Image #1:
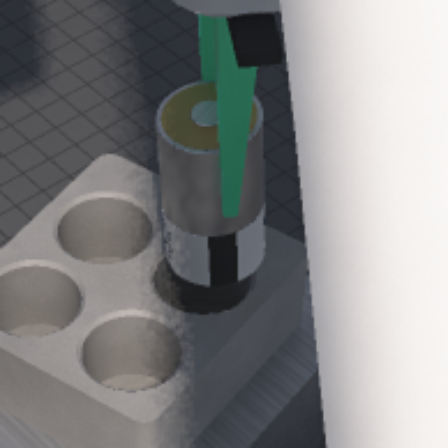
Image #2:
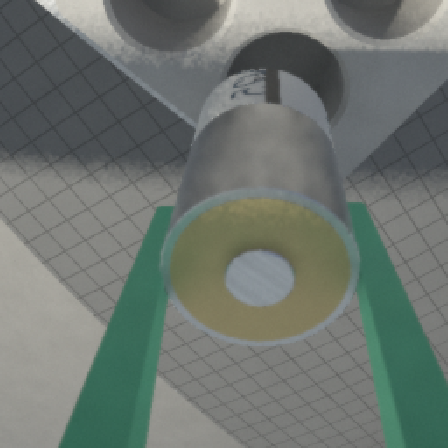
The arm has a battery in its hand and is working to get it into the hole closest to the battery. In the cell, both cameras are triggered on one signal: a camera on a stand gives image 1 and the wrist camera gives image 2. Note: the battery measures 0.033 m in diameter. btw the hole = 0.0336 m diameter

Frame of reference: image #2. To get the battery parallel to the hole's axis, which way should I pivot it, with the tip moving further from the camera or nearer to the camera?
Nearer
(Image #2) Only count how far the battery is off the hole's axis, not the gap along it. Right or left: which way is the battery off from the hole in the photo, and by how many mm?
Left, 6.5 mm
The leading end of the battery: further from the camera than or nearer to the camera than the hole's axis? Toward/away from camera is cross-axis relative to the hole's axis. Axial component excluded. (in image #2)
Further
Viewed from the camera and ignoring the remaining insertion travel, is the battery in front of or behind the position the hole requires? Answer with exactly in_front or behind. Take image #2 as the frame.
behind
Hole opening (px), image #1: (202, 275)
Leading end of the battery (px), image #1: (215, 250)
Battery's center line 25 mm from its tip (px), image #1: (212, 197)
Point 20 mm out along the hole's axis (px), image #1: (204, 234)
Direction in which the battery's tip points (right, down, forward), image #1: [0.13, 0.60, 0.79]
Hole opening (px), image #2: (285, 90)
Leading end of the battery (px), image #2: (263, 130)
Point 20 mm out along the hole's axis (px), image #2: (289, 122)
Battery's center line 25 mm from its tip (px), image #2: (262, 175)
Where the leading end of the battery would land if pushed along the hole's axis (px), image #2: (262, 100)
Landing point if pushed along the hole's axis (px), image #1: (213, 288)
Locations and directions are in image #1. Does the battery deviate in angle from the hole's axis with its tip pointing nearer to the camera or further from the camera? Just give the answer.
Further
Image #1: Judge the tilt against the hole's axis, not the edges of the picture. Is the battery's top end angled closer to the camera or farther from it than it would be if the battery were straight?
It's angled closer to the camera.
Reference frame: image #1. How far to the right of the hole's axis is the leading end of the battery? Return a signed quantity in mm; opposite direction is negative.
3.9
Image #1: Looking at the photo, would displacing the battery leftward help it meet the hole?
Yes
